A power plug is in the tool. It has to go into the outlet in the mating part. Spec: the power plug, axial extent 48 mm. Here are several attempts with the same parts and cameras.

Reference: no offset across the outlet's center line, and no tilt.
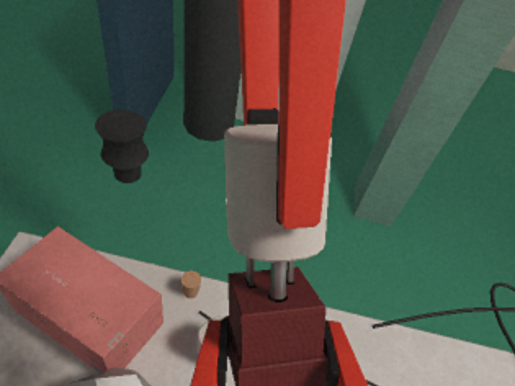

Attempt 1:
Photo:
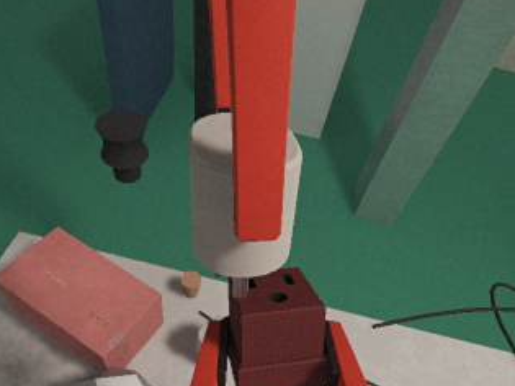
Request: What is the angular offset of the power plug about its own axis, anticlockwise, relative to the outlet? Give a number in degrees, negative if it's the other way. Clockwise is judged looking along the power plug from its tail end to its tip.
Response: -3
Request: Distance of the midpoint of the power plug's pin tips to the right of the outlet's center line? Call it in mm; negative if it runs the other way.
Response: -11.1
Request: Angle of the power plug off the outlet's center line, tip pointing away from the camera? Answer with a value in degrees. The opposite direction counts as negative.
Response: 15
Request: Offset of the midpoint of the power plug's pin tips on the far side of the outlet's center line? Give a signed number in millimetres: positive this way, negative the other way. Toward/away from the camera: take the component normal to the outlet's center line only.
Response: 0.5
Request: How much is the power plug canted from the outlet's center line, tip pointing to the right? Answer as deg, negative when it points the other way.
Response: -3
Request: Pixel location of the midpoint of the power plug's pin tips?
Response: (237,281)
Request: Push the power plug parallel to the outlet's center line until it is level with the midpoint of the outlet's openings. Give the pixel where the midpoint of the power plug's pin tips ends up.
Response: (238,287)
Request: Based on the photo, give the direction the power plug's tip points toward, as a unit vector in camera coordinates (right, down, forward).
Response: [-0.05, 0.79, 0.61]

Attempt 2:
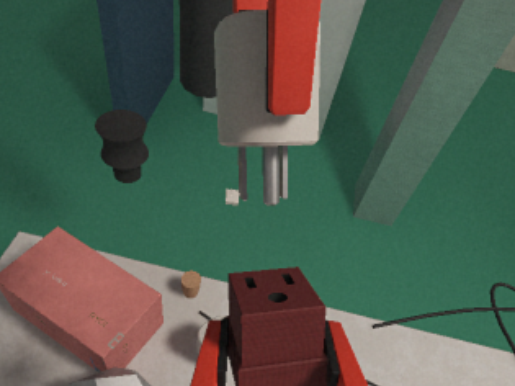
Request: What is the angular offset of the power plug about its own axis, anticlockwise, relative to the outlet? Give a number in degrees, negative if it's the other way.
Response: 0
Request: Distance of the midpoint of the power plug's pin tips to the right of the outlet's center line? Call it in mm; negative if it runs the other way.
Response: -2.3
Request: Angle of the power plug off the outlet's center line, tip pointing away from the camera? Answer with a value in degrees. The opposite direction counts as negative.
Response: -8
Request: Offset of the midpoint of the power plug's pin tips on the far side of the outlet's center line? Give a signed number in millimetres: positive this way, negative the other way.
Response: 5.2
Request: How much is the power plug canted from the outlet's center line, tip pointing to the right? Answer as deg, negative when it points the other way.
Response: 1
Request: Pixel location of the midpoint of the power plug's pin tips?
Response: (266,200)
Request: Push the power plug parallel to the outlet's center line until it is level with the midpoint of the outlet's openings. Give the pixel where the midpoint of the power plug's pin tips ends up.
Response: (266,280)
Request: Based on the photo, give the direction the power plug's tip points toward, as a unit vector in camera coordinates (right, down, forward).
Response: [0.02, 0.97, 0.26]

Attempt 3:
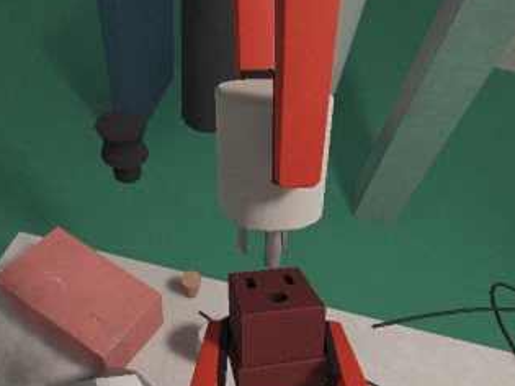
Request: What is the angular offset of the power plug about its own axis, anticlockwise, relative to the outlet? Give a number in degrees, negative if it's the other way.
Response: 3
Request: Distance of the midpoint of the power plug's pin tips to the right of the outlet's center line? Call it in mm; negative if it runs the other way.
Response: -2.2
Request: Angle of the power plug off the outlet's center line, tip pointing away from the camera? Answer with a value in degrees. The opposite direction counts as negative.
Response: 7
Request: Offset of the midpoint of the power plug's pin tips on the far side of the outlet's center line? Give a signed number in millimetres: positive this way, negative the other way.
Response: -0.6
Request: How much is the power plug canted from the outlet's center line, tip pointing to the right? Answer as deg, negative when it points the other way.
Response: -1
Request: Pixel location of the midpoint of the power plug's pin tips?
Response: (266,255)
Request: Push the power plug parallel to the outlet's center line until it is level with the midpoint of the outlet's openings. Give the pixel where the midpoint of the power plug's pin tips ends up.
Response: (266,289)
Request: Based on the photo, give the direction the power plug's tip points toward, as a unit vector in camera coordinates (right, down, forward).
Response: [-0.01, 0.87, 0.49]

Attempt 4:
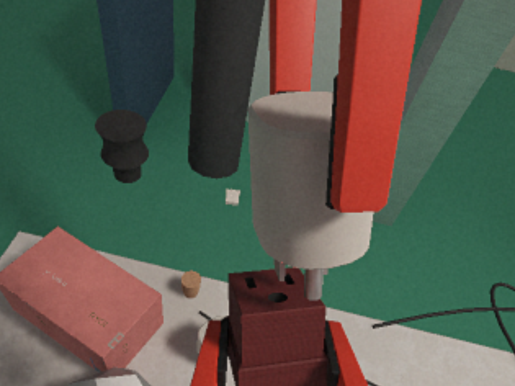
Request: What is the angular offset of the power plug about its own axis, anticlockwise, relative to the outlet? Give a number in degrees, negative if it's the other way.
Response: 0
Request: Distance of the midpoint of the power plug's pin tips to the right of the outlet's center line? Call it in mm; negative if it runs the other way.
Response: 9.7
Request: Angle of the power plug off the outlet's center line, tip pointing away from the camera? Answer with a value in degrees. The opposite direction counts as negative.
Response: 10
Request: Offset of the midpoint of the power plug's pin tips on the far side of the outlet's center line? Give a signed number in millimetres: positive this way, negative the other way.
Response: -12.0
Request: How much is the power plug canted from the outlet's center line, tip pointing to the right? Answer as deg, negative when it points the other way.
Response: 1
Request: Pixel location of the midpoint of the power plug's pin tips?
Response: (306,283)
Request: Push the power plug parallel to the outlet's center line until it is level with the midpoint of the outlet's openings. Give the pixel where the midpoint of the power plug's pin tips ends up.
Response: (304,309)
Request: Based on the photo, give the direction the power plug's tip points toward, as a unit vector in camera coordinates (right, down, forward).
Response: [0.04, 0.84, 0.54]

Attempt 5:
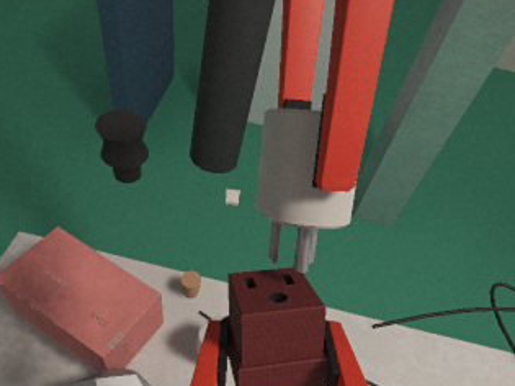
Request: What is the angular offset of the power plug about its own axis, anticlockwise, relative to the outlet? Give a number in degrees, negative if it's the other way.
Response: 0
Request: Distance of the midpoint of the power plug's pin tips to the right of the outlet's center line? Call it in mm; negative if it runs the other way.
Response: 6.8
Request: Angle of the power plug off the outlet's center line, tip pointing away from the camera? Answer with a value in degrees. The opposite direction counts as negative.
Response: -7
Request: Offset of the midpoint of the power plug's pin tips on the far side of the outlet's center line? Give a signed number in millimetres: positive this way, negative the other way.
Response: 8.0
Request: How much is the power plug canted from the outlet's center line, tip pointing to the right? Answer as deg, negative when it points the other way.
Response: -5
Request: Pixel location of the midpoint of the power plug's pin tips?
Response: (295,265)
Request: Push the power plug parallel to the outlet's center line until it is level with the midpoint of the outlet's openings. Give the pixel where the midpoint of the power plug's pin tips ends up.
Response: (294,277)
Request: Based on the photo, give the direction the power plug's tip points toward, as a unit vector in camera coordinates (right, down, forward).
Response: [-0.08, 0.96, 0.27]

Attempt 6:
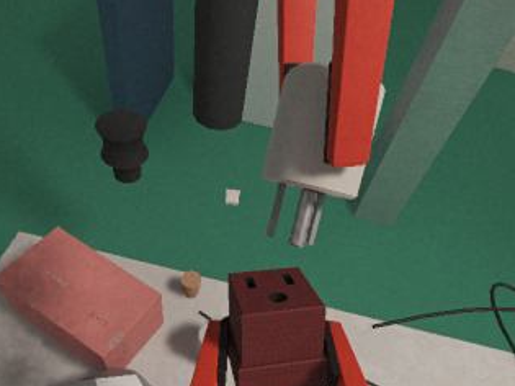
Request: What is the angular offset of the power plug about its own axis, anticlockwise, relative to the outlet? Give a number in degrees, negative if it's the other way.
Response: -7
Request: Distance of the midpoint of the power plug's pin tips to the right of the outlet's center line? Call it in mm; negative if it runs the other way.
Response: 5.5
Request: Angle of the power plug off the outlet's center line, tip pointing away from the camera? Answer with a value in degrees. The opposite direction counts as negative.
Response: -15
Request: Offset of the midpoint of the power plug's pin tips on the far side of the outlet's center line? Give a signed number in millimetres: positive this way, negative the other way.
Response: 1.8
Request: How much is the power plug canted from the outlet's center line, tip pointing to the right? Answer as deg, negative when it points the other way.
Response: -13
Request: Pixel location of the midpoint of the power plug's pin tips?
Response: (292,242)
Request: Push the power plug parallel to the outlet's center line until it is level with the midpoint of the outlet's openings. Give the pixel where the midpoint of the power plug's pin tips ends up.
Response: (290,286)
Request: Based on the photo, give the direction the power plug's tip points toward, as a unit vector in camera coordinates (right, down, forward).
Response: [-0.23, 0.96, 0.14]
